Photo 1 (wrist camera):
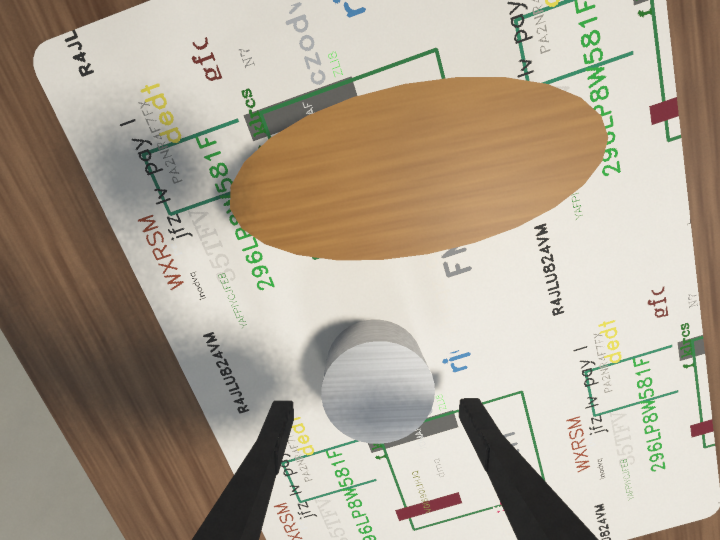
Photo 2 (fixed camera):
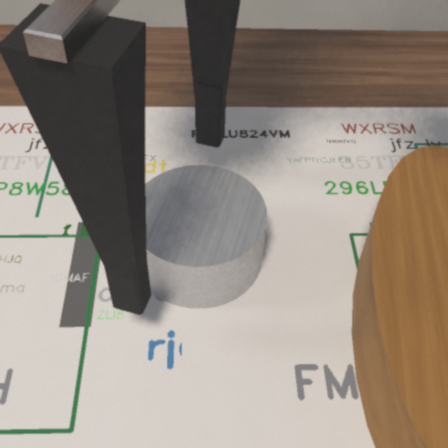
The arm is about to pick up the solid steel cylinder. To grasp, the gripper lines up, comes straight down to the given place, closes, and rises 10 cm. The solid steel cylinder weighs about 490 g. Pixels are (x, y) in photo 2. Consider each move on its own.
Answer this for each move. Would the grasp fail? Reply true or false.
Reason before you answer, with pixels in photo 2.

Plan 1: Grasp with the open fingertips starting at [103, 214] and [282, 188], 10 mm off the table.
Way in: clear.
The fingers overlap it by 18 mm from their tips.
They meet a corner or a slope.
That's too steep for friction to hold.
Answer: true

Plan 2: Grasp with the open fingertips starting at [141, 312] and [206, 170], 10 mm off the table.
Way in: clear.
The fingers overlap it by 18 mm from their tips.
Width at the pads: 52 mm
Once gripped, the pads press on it about 10° from head-on.
Weight: about 490 g
Center of mass: [199, 234], 10 mm horizontally from the middle of where it's gripped
The pads can hold that.
Answer: false

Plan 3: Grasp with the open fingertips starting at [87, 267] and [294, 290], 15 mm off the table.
Way in: clear.
The fingers overlap it by 13 mm from their tips.
They meet a corner or a slope.
That's too steep for friction to hold.
Answer: true
